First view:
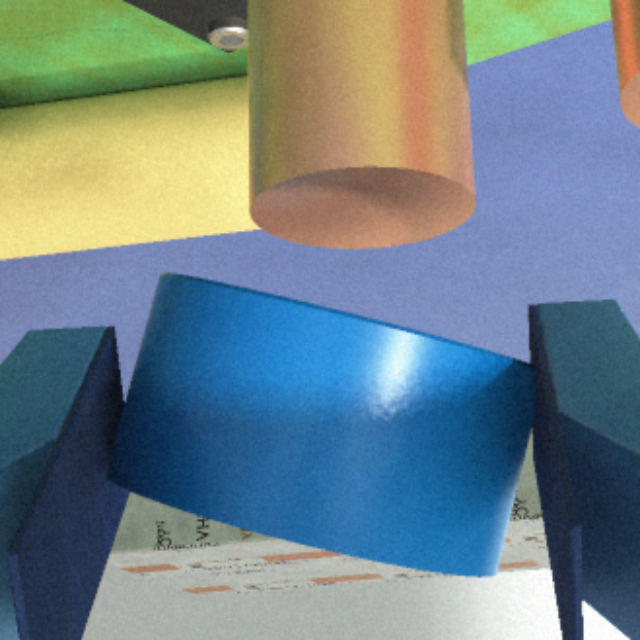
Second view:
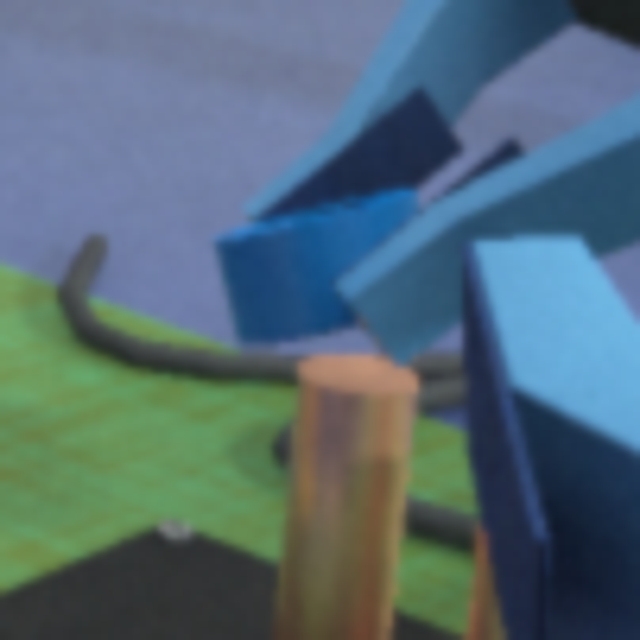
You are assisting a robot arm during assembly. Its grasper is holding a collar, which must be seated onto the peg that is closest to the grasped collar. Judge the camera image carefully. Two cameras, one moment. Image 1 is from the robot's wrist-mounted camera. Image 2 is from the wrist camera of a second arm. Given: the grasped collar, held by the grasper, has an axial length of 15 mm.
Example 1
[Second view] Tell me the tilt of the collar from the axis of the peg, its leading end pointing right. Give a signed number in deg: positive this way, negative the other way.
19.2
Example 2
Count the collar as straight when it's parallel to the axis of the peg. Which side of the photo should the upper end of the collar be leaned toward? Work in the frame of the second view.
The right.
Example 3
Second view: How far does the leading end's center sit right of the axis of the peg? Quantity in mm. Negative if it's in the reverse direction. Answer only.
-3.4
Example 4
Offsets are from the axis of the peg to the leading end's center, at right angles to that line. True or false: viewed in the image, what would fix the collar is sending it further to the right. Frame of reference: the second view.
True
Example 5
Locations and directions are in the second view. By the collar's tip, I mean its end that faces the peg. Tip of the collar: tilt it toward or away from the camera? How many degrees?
Away, 10.8°
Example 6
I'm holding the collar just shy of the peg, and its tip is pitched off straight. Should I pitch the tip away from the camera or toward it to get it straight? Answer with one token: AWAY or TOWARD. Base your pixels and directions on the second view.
AWAY
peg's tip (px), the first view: [363, 210]
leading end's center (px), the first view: [353, 321]
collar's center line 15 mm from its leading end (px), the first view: [303, 516]
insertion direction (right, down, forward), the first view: [-0.04, -0.93, 0.37]
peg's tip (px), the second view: [358, 373]
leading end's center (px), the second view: [339, 319]
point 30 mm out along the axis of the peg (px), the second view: [378, 171]
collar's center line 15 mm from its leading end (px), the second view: [315, 217]
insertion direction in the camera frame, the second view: [-0.09, 0.98, 0.20]
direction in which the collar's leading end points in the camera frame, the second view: [0.23, 0.97, 0.00]
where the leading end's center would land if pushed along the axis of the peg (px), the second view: [334, 371]
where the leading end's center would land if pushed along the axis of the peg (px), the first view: [349, 225]
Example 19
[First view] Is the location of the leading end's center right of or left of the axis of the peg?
left
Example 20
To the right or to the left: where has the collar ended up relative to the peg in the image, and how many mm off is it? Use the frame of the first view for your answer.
To the left, 1.1 mm
